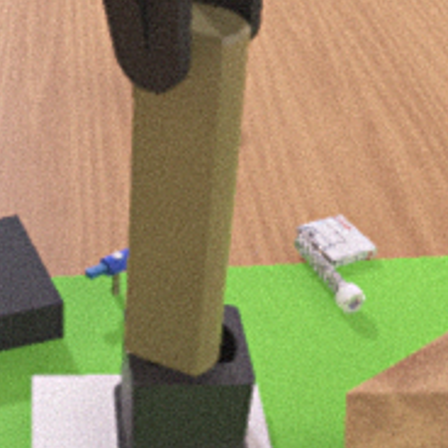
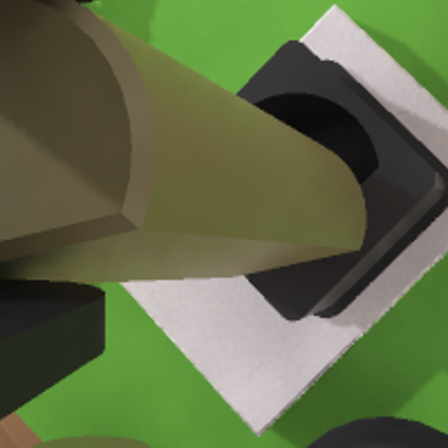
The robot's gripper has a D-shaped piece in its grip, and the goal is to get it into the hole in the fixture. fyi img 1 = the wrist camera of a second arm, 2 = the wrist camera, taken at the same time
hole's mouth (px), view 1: x=187, y=343
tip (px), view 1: x=171, y=351
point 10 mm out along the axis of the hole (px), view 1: x=190, y=314
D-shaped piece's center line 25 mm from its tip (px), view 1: x=176, y=274
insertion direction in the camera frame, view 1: [0.00, 0.77, 0.63]
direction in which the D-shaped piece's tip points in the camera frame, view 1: [0.00, 0.80, 0.60]
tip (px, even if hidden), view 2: x=287, y=218
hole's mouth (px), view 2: x=293, y=178
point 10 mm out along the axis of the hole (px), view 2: x=279, y=175
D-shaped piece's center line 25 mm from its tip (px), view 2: x=244, y=210
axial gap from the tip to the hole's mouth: 0.06 cm
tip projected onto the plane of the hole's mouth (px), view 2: x=288, y=218
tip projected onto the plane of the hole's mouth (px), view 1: x=170, y=353

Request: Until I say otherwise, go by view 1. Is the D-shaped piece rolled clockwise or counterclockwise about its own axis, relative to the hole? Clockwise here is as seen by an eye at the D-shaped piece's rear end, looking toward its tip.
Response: clockwise

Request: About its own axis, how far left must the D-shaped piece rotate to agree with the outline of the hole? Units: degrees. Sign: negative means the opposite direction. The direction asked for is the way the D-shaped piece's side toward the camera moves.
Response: -32.3

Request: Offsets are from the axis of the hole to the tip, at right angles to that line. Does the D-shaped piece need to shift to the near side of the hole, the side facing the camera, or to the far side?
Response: far

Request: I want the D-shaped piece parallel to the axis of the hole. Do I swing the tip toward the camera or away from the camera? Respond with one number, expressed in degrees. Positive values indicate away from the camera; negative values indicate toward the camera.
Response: 2.3

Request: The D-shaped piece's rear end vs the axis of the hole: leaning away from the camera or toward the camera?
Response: away

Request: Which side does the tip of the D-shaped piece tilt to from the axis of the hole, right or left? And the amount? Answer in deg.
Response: 0.3° right
